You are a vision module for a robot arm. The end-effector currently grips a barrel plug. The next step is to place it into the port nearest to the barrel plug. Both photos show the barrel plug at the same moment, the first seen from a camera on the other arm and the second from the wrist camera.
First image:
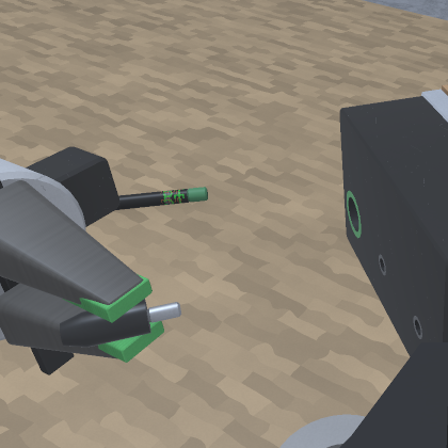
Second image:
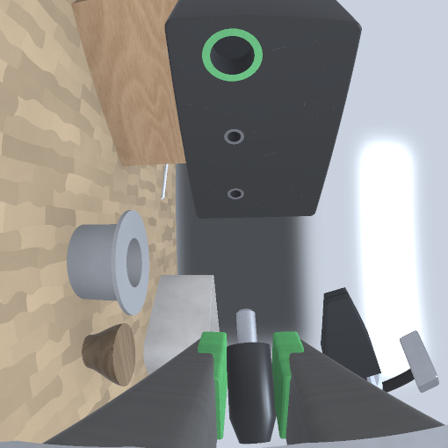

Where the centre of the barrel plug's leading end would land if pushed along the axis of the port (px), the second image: (239, 136)
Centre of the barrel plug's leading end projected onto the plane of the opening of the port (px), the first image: (382, 260)
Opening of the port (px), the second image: (234, 136)
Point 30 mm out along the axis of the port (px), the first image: (309, 282)
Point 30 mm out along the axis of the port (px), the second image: (234, 188)
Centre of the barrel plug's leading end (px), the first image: (180, 308)
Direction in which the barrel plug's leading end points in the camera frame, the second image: [-0.07, -0.80, 0.60]
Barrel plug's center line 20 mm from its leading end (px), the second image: (250, 378)
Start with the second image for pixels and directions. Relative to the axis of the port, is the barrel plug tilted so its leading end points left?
Yes
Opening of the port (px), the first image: (382, 264)
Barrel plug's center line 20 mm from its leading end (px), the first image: (120, 321)
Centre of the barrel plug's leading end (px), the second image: (245, 310)
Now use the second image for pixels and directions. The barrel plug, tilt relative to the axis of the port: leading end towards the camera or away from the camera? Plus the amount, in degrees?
0°
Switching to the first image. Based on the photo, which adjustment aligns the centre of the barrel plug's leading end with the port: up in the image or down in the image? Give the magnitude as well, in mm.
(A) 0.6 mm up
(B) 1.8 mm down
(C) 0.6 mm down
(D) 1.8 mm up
B
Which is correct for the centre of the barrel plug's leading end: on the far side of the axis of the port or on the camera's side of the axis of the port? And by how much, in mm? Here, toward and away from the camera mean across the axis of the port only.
1.6 mm to the camera's side
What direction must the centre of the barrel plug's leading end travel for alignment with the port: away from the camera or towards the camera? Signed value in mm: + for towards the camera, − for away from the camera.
-1.6
